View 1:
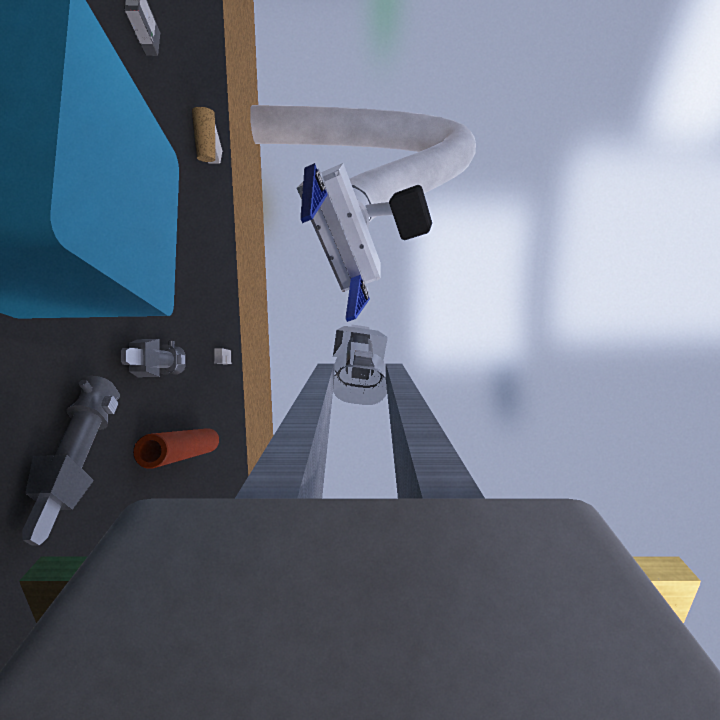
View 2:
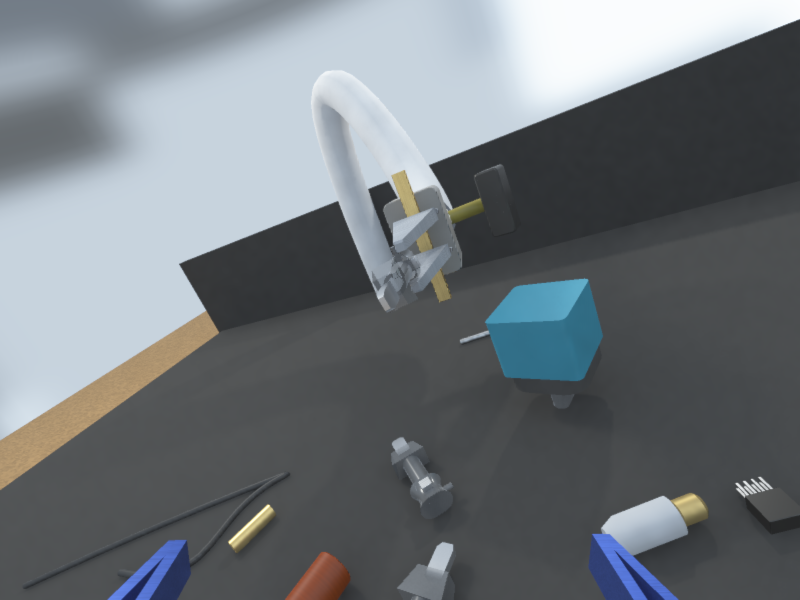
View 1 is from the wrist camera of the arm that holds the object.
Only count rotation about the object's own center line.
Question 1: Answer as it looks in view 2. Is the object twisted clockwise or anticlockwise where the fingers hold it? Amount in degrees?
9° anticlockwise
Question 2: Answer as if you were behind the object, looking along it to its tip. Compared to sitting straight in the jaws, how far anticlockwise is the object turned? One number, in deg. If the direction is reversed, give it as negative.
-9
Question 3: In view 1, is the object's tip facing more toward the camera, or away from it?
away
